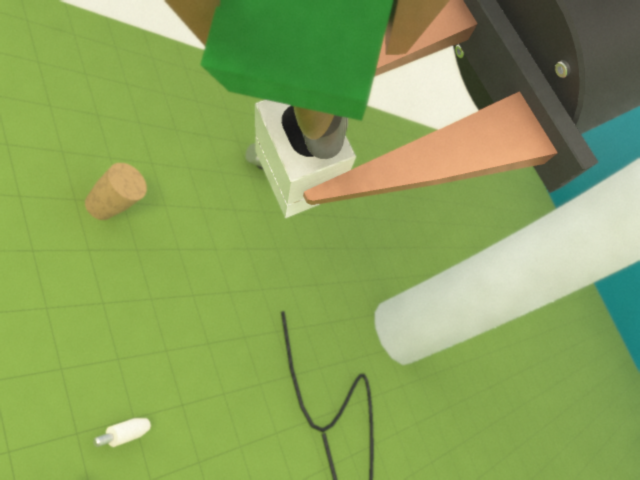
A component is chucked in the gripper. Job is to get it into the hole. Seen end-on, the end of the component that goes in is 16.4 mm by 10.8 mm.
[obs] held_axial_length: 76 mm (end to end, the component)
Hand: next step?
Tilt the component's rear end 7° to the right and 10° away from the viewer, pivoting on its tip. Twist it 38° anticlockwise, as seen from its rear end. Move the component 6.2 mm to the left. Then guide it straight in.
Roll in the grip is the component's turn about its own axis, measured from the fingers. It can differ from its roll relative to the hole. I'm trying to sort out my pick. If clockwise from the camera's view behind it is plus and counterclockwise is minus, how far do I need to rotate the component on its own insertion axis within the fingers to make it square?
-15°
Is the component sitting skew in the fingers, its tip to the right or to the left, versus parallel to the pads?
right
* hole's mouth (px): (305, 129)
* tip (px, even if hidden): (327, 132)
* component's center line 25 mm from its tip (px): (322, 103)
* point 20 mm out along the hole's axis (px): (311, 96)
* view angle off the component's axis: 16°
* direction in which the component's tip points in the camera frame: [0.06, 0.11, 0.99]
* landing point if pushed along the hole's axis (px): (326, 134)
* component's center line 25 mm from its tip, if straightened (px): (338, 89)
